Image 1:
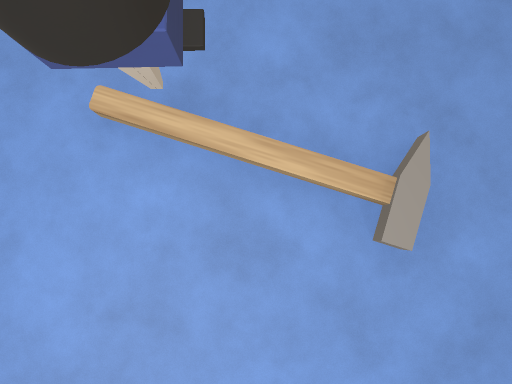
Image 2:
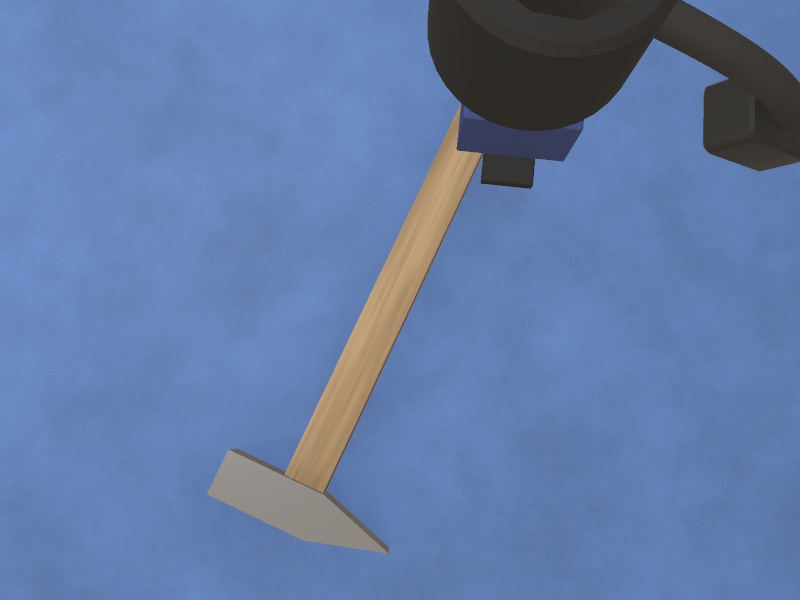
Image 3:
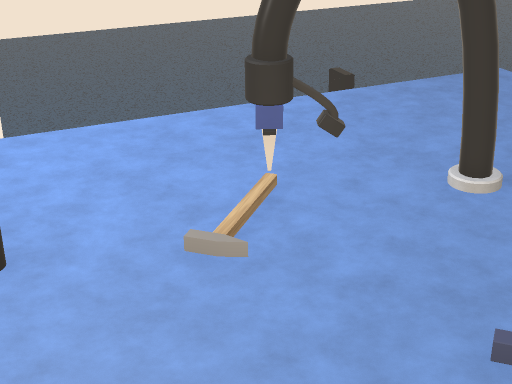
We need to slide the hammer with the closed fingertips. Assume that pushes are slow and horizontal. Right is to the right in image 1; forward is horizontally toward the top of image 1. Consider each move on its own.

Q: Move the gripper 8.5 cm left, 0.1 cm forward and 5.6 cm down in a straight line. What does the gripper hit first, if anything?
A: The hammer

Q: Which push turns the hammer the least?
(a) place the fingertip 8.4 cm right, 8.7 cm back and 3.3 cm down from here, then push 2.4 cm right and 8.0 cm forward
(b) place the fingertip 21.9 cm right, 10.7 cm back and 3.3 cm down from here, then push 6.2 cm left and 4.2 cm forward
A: (b)

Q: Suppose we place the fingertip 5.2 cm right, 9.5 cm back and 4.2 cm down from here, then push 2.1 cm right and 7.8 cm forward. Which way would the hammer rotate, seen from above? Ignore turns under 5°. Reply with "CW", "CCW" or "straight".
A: CW
